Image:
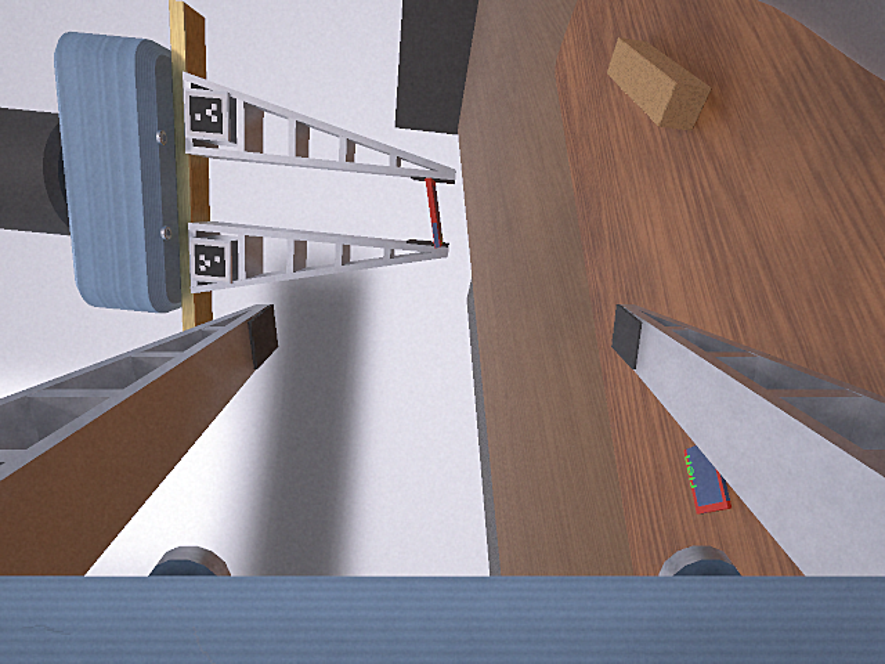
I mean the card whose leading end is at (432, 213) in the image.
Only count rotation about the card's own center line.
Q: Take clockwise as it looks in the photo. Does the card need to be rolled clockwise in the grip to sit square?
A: yes
